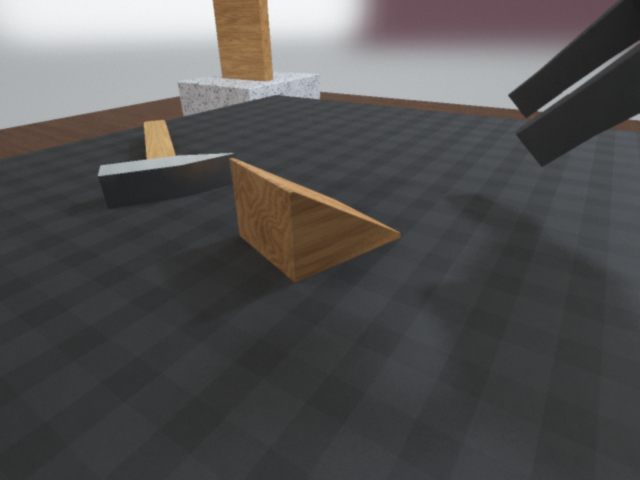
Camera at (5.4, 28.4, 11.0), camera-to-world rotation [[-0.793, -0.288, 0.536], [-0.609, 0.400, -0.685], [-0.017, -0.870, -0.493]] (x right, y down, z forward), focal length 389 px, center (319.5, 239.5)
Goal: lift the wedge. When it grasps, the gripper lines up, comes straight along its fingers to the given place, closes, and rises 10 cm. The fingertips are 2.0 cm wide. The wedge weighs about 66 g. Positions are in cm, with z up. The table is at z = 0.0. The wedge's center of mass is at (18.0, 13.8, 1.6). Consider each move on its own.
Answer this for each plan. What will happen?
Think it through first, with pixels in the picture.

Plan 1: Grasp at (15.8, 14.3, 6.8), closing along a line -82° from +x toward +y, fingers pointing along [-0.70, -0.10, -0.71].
Open fingertips: (262, 159) and (373, 107)
Their height above the table: 6.8 cm
Way in: clear.
Between the pads: nothing. They close 2.1 cm to the side of it.
Answer: The fingers miss it, and close on air.

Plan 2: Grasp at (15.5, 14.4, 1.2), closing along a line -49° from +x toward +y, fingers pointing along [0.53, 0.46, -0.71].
Open fingertips: (325, 200) and (344, 302)
Their height above the table: 1.2 cm
Way in: a finger hits the wedge at (341, 204).
Answer: A finger hits the wedge on the way in.
